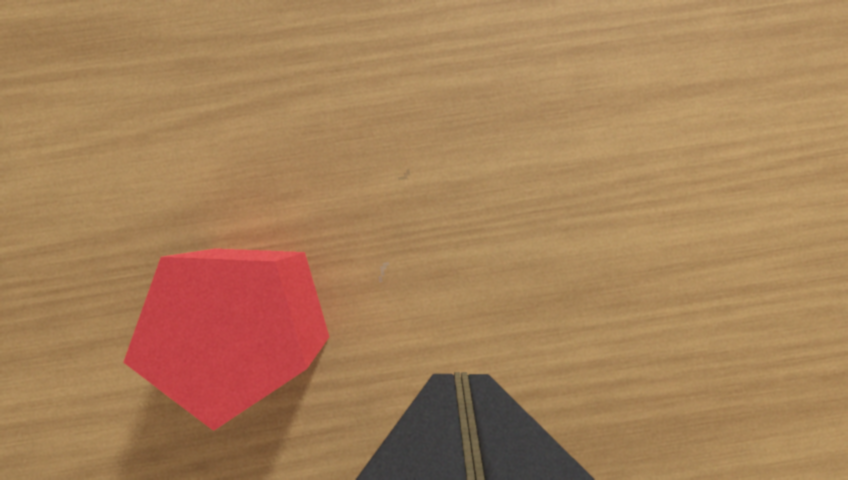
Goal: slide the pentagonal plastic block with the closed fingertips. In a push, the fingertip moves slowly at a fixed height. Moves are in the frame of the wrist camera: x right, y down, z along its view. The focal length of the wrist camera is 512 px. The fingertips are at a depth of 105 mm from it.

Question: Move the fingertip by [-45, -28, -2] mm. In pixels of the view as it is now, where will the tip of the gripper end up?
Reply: [234, 251]

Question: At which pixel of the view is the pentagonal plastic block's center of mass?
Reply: [239, 322]

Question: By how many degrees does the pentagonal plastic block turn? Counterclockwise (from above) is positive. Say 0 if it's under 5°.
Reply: 28

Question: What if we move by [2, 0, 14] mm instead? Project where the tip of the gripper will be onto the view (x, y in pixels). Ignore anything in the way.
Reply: [462, 370]
